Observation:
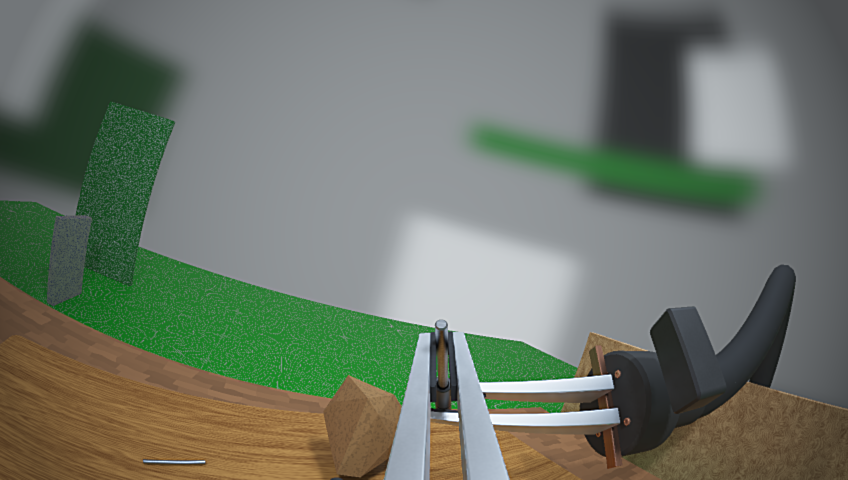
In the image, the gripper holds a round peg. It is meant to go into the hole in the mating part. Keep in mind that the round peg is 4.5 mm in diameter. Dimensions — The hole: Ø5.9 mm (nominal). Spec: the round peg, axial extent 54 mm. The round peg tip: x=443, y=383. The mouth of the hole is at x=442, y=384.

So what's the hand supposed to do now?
It's lined up and straight, so guide it straight in.
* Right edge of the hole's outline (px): x=448, y=383
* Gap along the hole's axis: 0.6 mm
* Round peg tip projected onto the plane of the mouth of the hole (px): x=443, y=384
